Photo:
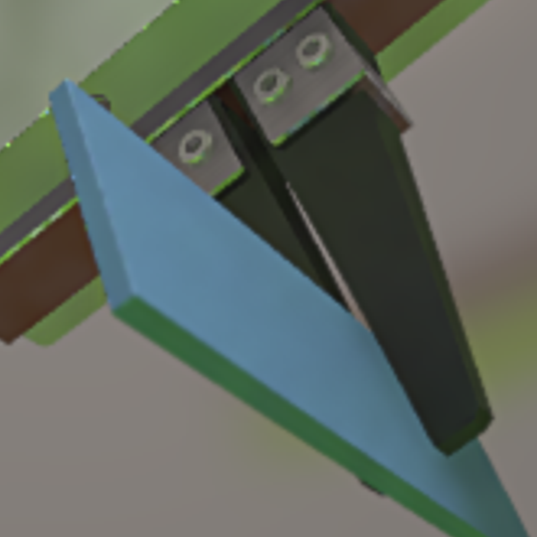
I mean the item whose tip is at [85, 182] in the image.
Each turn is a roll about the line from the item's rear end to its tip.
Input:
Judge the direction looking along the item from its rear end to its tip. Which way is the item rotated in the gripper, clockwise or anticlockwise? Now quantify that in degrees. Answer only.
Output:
0°
